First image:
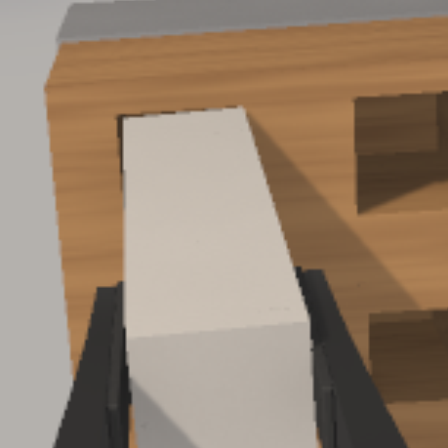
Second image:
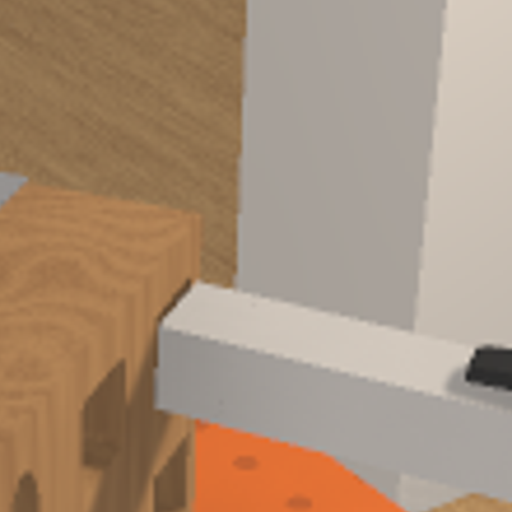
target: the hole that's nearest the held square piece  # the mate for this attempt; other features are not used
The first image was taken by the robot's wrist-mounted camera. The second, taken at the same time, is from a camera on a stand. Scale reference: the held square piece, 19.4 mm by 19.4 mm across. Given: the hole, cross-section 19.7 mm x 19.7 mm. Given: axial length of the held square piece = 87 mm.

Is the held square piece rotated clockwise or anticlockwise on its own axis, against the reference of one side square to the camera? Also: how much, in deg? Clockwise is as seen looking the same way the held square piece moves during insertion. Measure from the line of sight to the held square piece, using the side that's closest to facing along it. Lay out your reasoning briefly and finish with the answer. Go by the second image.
Across its tip, its midline runs from (174, 384) to (178, 303)
Square to the camera, that would run from (164, 390) to (188, 298)
So it's rolled about 34° anticlockwise
So: 34° anticlockwise
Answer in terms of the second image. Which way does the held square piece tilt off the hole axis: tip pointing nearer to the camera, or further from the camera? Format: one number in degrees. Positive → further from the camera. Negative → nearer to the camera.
1
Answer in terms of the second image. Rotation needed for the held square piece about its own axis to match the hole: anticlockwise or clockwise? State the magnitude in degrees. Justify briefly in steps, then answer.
Across its tip, its midline runs from (174, 384) to (178, 303)
Matched to the hole, that would run from (174, 385) to (178, 303)
So it's rolled about 1° anticlockwise
So: 1° clockwise
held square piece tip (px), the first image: (188, 170)
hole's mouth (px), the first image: (180, 169)
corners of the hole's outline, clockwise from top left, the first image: (115, 115), (236, 106), (243, 222), (125, 230)
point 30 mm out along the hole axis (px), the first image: (182, 224)
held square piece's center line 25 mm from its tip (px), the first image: (195, 220)
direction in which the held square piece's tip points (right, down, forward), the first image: [-0.03, -0.35, 0.94]
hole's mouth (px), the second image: (173, 338)
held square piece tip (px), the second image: (176, 344)
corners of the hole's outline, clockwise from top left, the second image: (191, 274), (189, 357), (154, 403), (155, 318)
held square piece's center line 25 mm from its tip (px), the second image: (291, 373)
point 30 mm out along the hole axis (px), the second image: (313, 367)
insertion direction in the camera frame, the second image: [-0.90, -0.23, 0.36]
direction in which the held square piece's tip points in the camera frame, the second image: [-0.89, -0.27, 0.37]
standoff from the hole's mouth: 0.8 mm
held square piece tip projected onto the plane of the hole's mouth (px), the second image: (172, 343)
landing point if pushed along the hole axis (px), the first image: (188, 168)
